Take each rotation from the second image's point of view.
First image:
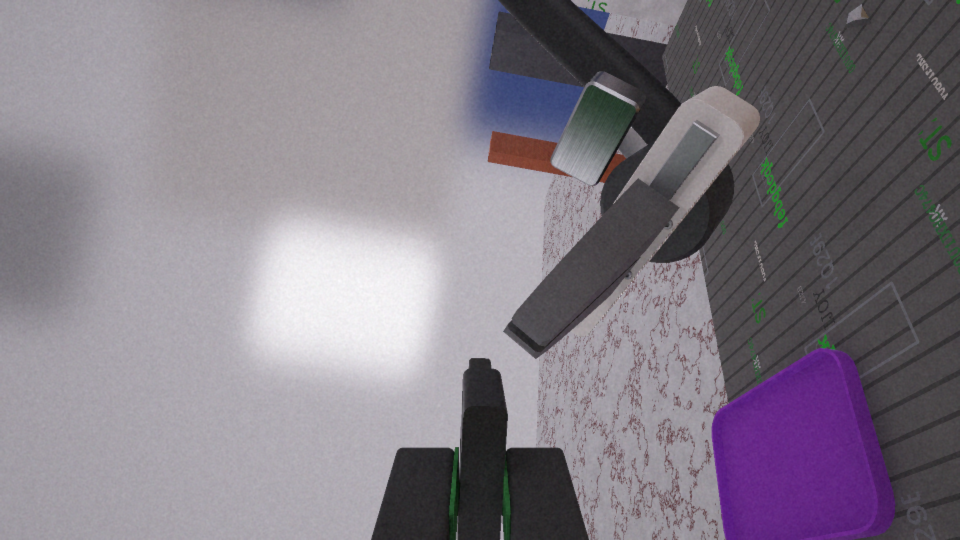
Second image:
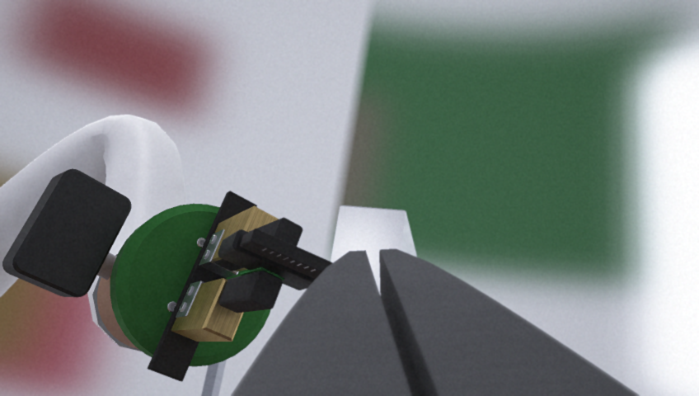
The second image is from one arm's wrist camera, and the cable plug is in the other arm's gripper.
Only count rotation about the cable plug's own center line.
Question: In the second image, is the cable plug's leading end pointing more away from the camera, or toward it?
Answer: toward

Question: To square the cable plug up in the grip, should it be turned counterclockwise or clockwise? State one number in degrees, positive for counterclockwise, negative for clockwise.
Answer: -2.6

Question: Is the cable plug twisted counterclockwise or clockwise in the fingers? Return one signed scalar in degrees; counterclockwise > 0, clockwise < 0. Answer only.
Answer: 2.6

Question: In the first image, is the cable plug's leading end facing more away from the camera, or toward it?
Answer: away
